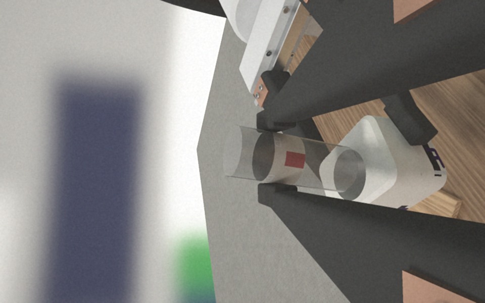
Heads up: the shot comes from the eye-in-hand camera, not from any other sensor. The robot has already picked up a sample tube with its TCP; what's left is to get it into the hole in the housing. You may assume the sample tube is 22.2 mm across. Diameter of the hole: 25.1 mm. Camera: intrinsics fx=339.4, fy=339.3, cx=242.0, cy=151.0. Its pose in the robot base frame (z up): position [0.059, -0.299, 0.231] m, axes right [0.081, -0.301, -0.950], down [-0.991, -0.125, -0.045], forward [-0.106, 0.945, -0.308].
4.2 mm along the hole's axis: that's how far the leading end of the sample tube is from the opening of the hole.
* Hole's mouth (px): (348, 174)
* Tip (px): (343, 169)
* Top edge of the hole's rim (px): (349, 149)
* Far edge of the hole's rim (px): (333, 174)
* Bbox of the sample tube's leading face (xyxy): [331, 148, 358, 190]
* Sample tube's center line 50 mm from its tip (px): (248, 153)
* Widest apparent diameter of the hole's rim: 51 px
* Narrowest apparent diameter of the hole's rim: 32 px
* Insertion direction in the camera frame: [0.94, 0.06, 0.33]
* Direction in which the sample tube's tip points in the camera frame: [0.92, 0.15, 0.36]
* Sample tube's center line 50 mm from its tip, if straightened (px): (246, 164)
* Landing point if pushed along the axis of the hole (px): (351, 169)

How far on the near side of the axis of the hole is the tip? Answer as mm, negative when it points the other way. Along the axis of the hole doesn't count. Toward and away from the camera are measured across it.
1.8

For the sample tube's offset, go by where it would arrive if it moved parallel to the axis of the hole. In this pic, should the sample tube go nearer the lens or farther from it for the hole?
Farther

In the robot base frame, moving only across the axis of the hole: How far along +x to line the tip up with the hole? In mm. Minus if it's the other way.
-2.8

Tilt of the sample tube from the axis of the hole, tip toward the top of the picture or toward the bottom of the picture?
Down

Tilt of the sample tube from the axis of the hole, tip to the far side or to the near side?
Far side

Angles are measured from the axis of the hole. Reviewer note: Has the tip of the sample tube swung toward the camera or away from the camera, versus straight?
The tip has swung 2.0° away from the camera.

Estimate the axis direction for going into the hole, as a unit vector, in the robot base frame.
[-0.02, 0.02, -1.00]

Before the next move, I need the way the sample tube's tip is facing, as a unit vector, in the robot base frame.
[-0.12, 0.04, -0.99]
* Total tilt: 5.8 degrees
